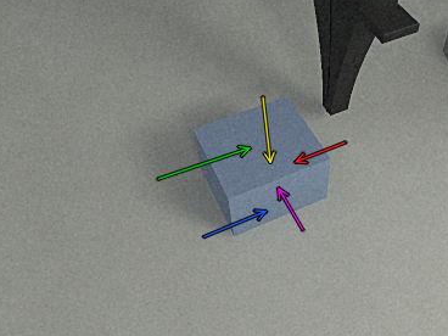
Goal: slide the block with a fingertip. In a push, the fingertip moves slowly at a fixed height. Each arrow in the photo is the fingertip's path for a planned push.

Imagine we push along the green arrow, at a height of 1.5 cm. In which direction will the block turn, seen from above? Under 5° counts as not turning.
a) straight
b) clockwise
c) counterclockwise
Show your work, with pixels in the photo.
The push goes from [158, 179] to [249, 148].
In the photo, it goes mostly right.
The center of mass is at [261, 164]. Projected to the push's height, it's at [261, 169].
The push's line passes above the center of mass.
Pushing right, above the center of mass, turns it clockwise.
Answer: b
